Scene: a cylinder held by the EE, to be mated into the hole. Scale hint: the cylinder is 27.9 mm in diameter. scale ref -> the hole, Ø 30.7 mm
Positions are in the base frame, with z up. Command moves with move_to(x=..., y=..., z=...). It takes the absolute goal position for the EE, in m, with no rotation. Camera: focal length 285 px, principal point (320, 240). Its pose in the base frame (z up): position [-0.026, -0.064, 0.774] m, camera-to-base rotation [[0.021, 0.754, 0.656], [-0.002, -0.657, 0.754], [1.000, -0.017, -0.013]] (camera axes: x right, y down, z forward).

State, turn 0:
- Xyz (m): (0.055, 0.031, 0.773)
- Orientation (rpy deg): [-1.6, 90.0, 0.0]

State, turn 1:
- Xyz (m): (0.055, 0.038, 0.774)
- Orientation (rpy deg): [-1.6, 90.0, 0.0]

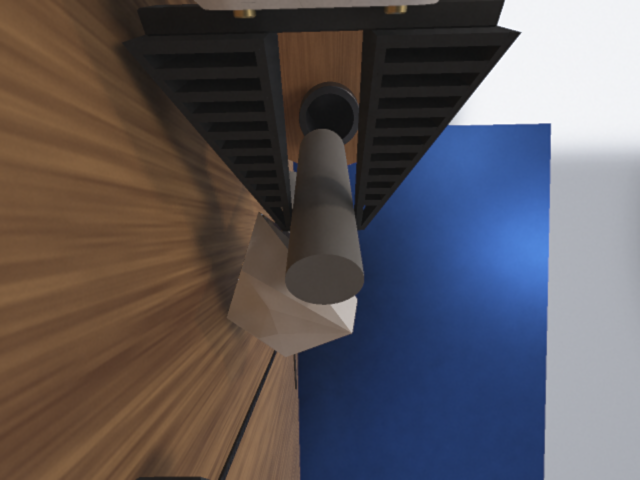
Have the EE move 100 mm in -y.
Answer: move_to(x=0.055, y=-0.062, z=0.774)
